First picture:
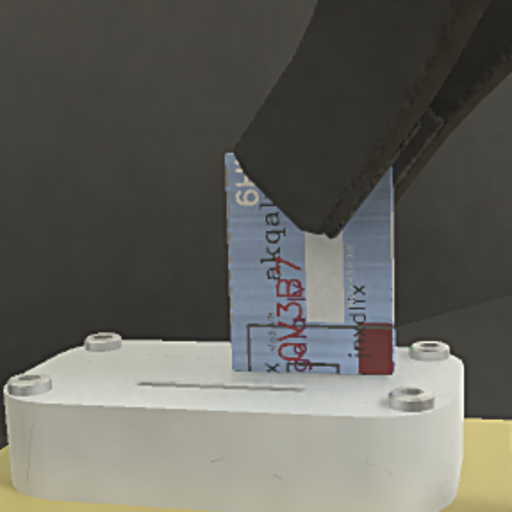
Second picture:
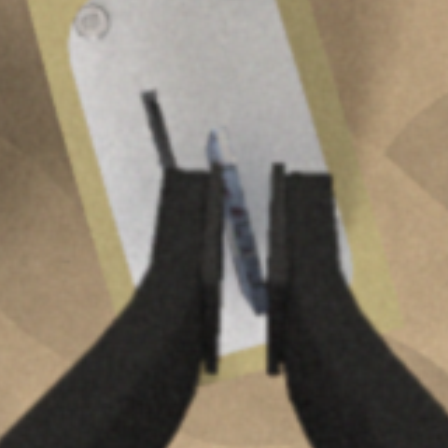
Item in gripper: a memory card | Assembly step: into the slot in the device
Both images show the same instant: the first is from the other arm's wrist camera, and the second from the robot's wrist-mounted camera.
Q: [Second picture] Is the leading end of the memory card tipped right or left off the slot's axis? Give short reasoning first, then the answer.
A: Leading end at (229, 220)
30 mm back along its center line: (240, 221)
If it were straight, that would be at (223, 230)
The difference has a component of 17.0 px right
At about 7.9 px/mm, that's 17.0 / 7.9 = 2.2 mm
Its back end leans asin(2.2 / 30) = 4° that way, so its leading end points left
Answer: Left

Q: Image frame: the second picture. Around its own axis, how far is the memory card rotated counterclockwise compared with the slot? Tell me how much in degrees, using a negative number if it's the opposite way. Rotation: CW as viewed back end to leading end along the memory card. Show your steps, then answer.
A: Across its leading end, its midline runs from (211, 149) to (246, 290)
Matched to the slot, that would run from (208, 150) to (249, 290)
So it's rolled about 2° clockwise
Answer: -2

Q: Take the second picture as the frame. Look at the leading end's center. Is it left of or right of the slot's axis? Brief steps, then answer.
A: Leading end at (229, 220), slot at (167, 161)
Gap along the axis ≈ 0.4 mm
Pushed straight in, it lands at (229, 220)
Its miss has a component of 61.5 px right
Scale that way ≈ 6.06 px/mm
Offset = 61.5 / 6.06 = 10.1 mm
Answer: Right

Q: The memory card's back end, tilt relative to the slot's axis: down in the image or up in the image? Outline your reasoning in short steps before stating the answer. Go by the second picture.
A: Leading end at (229, 220)
30 mm back along its center line: (240, 221)
If it were straight, that would be at (223, 230)
The difference has a component of 8.4 px up in the image
At about 7.88 px/mm, that's 8.4 / 7.88 = 1.1 mm
Its back end leans asin(1.1 / 30) = 2° that way, so its leading end points down in the image
Answer: Up

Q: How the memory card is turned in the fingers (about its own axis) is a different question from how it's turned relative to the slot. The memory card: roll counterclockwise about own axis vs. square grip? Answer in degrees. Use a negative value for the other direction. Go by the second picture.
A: 15

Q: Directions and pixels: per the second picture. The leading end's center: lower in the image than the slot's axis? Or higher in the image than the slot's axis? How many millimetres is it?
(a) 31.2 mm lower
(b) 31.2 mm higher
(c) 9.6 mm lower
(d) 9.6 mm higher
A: c

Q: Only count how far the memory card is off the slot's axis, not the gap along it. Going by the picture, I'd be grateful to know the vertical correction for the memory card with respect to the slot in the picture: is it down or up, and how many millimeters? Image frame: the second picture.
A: Up, 9.6 mm
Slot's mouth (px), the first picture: (218, 385)
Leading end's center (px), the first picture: (312, 372)
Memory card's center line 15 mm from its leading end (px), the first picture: (310, 269)
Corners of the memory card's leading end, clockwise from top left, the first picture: (232, 371), (236, 368), (395, 373), (392, 375)
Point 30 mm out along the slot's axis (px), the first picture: (208, 172)
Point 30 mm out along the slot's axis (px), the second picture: (144, 154)
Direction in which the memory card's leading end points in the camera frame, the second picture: [-0.06, 0.04, 1.00]
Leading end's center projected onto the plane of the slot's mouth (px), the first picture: (312, 374)
